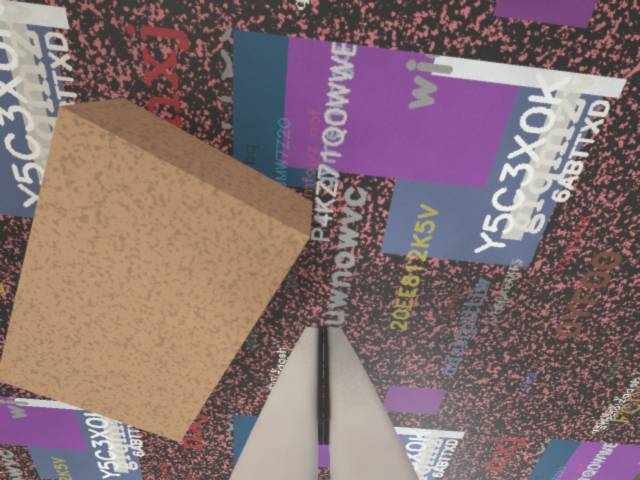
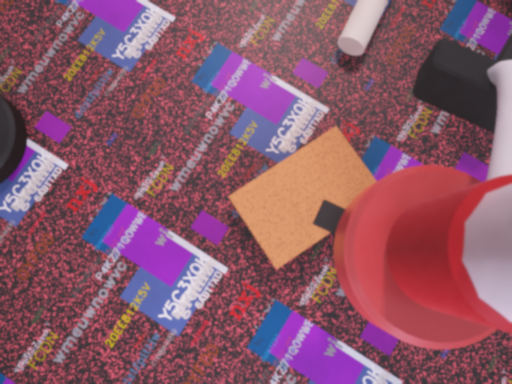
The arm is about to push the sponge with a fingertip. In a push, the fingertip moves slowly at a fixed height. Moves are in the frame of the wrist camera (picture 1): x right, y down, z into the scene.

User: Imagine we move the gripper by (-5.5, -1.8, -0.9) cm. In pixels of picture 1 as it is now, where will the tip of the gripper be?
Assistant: (165, 291)

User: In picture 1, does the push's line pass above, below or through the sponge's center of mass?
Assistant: Through it

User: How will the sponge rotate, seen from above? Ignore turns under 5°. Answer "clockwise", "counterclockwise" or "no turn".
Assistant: no turn
